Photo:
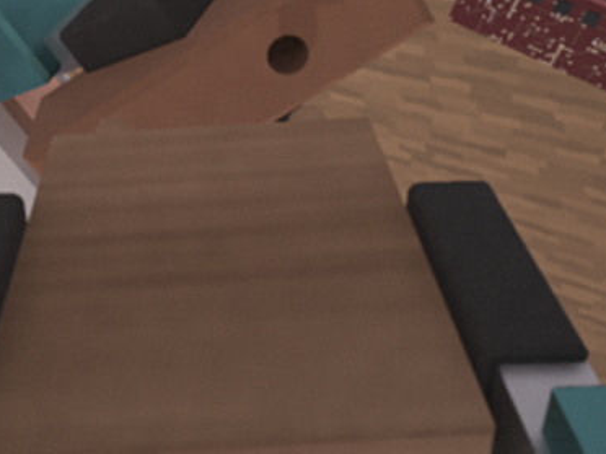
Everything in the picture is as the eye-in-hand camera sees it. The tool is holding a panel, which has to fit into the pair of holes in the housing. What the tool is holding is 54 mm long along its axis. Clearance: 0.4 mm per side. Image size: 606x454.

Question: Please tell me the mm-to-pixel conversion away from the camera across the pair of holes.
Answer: 6.3
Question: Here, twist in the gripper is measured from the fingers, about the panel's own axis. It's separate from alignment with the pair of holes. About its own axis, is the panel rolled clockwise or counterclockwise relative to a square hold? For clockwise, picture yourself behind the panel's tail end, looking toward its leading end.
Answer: counterclockwise
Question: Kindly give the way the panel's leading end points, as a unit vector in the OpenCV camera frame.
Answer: [-0.02, -0.44, 0.90]
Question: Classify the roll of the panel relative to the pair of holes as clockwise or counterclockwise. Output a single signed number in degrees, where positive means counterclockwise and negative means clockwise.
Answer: -29
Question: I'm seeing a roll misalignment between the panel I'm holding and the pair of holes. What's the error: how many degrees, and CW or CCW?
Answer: 29° CW
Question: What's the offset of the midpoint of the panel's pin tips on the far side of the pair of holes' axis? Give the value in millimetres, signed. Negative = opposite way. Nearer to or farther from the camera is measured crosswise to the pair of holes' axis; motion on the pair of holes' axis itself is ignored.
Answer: 1
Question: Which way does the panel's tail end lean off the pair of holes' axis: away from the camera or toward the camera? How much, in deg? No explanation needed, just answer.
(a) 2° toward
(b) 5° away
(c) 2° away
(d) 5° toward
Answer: b
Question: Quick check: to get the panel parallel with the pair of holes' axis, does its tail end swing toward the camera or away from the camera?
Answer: toward
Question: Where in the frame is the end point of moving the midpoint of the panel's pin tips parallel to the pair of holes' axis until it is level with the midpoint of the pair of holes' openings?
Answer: [207, 107]
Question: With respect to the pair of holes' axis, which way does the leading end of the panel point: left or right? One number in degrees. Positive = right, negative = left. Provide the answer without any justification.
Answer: 4
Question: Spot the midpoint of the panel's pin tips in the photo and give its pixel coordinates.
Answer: [210, 125]
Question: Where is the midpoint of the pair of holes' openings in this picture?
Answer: [210, 103]
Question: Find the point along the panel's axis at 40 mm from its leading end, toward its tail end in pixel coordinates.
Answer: [222, 347]
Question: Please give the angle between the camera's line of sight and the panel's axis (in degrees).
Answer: 31°
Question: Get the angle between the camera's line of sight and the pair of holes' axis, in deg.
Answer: 24°
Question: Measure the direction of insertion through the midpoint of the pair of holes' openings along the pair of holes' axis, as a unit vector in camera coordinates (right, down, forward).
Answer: [-0.06, -0.34, 0.94]
